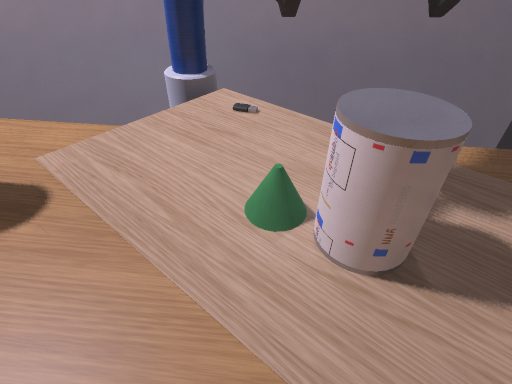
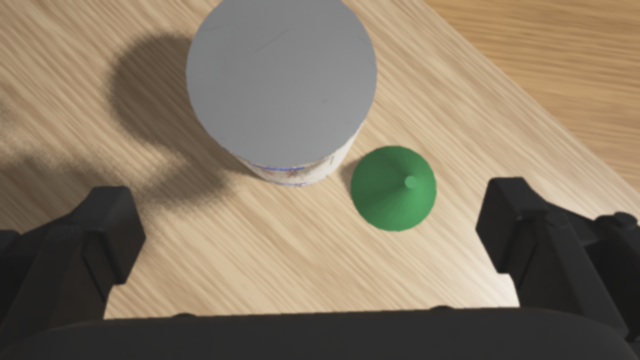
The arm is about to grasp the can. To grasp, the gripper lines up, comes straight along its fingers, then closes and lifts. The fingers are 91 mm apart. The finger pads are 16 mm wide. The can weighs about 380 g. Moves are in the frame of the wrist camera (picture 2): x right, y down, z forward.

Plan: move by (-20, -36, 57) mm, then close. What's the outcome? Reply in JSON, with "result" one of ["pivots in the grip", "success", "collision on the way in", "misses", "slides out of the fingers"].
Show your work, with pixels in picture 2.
Open fingertips: (152, 113) and (377, 109)
Their height above the table: 101 mm
Way in: clear.
The fingers overlap it by 18 mm from their tips.
Width at the pads: 71 mm
Once gripped, the pads press on it about 15° from head-on.
Weight: about 380 g
Center of mass: (289, 109)
The pads can hold that.
Answer: {"result": "success"}

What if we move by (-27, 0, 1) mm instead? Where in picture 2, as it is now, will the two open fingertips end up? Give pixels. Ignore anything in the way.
(39, 213) and (379, 204)

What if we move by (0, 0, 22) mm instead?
(169, 207) and (454, 201)

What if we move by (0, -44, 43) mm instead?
(191, 84) and (435, 80)

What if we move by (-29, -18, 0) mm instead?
(28, 147) and (371, 140)

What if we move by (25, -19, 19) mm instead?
(246, 148) and (534, 142)

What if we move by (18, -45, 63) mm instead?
(247, 94) and (463, 91)

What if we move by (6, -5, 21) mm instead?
(187, 192) and (472, 185)

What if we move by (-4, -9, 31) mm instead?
(167, 178) and (433, 172)
